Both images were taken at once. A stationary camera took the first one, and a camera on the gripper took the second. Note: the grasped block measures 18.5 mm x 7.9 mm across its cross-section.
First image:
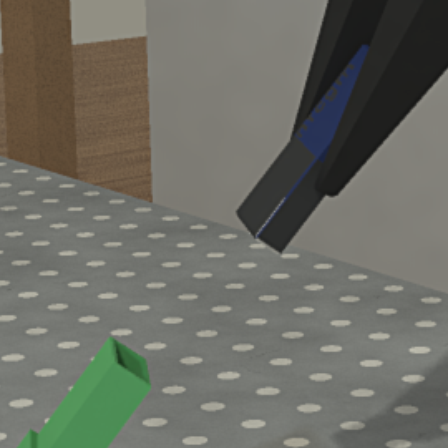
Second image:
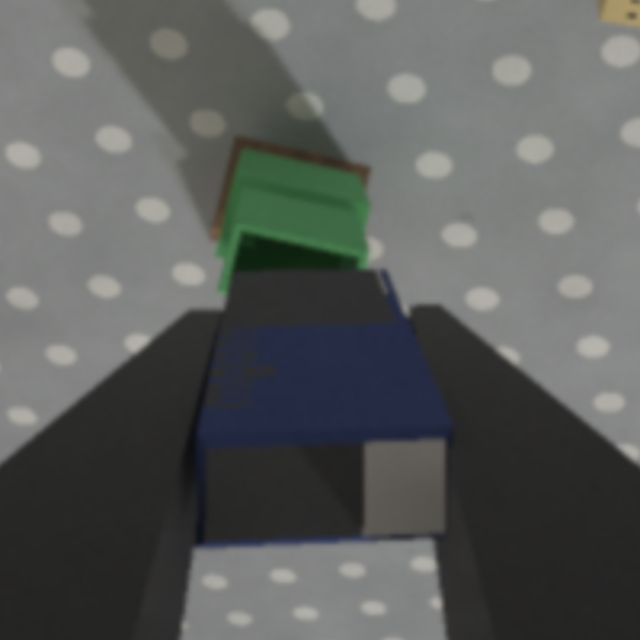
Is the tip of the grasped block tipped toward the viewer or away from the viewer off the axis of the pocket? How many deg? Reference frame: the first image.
0°

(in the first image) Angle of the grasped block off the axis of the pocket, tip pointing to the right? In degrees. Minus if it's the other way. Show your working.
Tip at [256, 234]
30 mm back along its center line: [328, 139]
If it were straight, that would be at [326, 138]
The difference has a component of 2.3 px to the right
At about 4.0 px/mm, that's 2.3 / 4.0 = 0.6 mm
Its tail end leans asin(0.6 / 30) = 1° that way, so its tip points to the left
=> -1

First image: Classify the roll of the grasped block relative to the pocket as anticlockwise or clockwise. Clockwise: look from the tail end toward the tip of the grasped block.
anticlockwise

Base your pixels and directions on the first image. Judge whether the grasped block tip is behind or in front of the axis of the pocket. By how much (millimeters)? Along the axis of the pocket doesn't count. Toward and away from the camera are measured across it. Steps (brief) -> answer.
The first image: tip at [256, 234], pocket at [130, 360]
The second image: tip at [308, 302], pocket at [294, 271]
Let g be the gap along the axis, d the offset away from the first image's camera, and s the offset to the right in the first image
s ≈ 6.6 mm
In the first image it looks 43.5 mm out along the axis: 0.98 g + 0.22 d = 43.5
In the second image it looks 1.7 mm across the axis (right is positive): -0.88 d + 0.47 s = 1.7
Solving: g = 44.0 mm, d = 1.6 mm
=> behind, 1.6 mm

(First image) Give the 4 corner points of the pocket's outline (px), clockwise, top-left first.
[114, 340], [143, 358], [147, 382], [117, 363]

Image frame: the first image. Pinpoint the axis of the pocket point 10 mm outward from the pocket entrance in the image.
[154, 329]

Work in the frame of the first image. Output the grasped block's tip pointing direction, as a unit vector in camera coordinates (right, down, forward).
[-0.61, 0.79, 0.05]

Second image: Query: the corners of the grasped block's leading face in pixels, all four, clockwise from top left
[237, 276], [380, 273], [379, 329], [236, 332]

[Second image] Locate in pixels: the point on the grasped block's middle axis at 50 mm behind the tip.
[324, 465]

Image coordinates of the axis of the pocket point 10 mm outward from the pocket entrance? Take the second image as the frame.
[294, 287]

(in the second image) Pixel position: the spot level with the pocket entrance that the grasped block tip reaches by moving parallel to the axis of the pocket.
[303, 228]

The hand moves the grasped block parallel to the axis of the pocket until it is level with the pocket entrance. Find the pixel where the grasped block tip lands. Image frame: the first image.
[153, 374]

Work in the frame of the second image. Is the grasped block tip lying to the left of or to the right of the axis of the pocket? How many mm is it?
right, 1.5 mm
